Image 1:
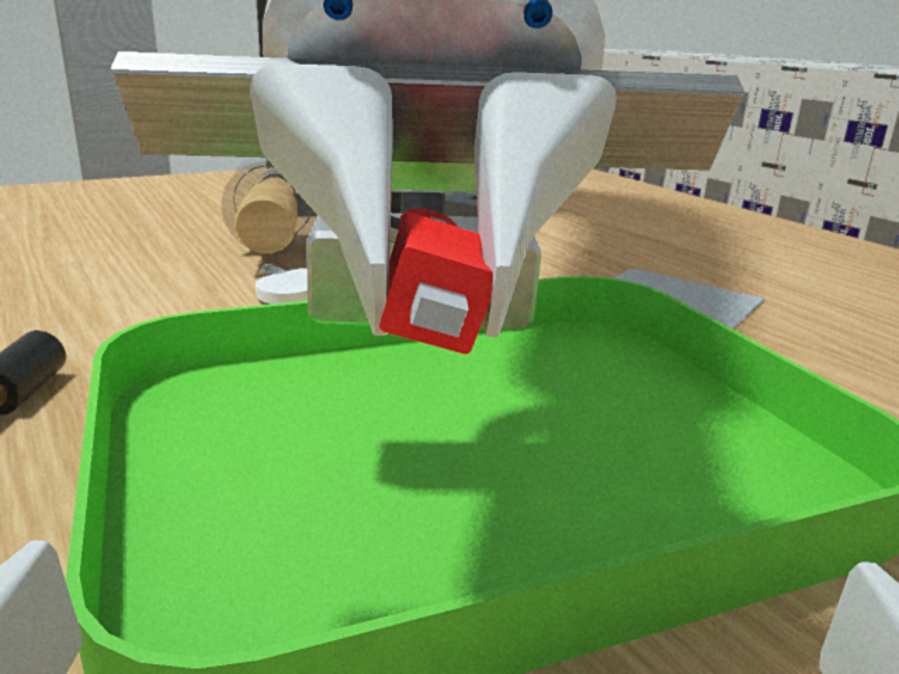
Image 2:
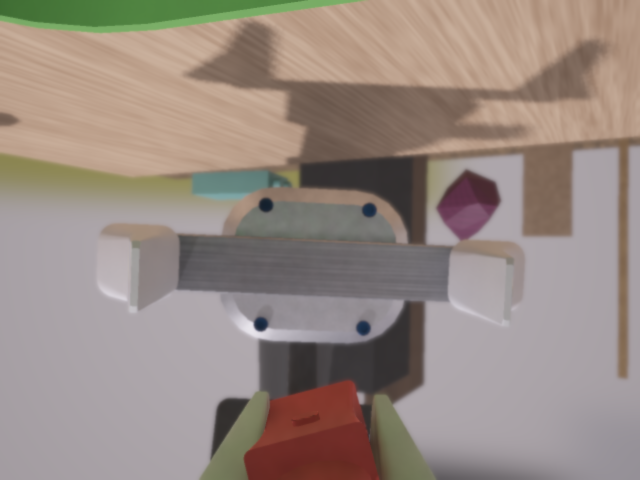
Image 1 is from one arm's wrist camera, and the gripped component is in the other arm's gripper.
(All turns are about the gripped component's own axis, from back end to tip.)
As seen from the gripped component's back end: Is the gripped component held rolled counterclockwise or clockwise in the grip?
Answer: counterclockwise
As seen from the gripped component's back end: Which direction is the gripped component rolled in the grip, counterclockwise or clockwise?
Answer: counterclockwise
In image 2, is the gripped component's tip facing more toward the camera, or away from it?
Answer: away
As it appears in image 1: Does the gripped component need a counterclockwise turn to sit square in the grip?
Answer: yes
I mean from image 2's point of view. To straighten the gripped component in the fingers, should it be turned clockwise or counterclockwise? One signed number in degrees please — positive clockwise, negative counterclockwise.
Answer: 16
